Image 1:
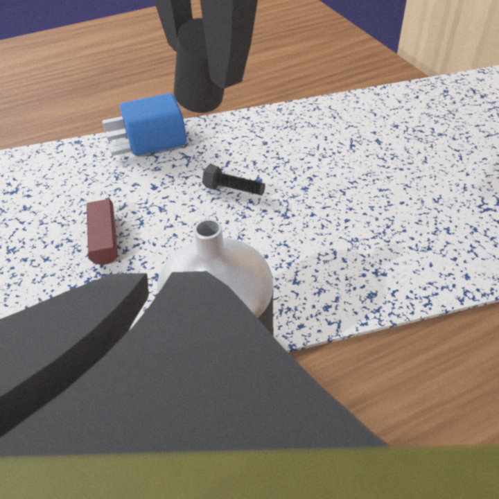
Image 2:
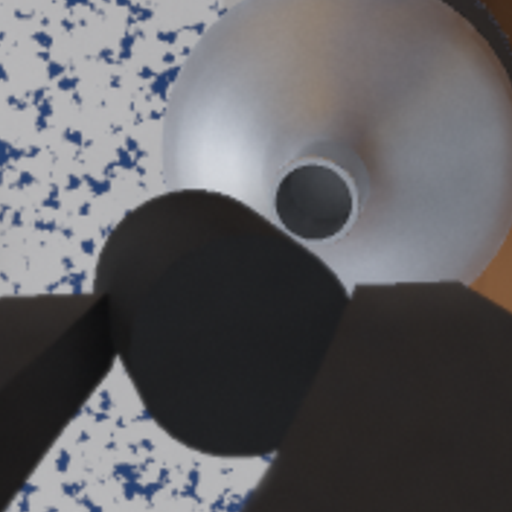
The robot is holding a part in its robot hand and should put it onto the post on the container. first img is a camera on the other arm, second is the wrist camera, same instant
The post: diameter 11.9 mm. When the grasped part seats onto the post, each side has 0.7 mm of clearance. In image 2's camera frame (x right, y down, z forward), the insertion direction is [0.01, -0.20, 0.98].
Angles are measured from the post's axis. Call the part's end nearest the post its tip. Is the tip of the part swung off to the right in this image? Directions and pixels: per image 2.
No.
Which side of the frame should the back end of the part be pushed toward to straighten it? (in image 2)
Left
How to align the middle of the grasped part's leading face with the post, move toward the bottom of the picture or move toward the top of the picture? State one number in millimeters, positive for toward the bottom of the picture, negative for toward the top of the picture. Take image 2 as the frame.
4.4
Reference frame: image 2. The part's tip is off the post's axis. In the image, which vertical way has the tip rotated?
Down
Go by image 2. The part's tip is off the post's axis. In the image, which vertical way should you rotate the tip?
Up
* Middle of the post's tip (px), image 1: (207, 228)
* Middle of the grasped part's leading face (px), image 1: (198, 93)
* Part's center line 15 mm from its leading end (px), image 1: (202, 61)
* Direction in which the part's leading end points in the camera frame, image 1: [-0.18, 0.43, 0.88]
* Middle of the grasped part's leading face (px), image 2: (191, 283)
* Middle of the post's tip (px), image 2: (313, 202)
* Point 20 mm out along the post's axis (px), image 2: (291, 236)
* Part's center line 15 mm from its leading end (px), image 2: (223, 320)
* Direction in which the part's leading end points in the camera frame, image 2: [-0.35, -0.16, 0.92]
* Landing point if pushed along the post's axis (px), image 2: (287, 168)
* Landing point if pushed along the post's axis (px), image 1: (213, 219)
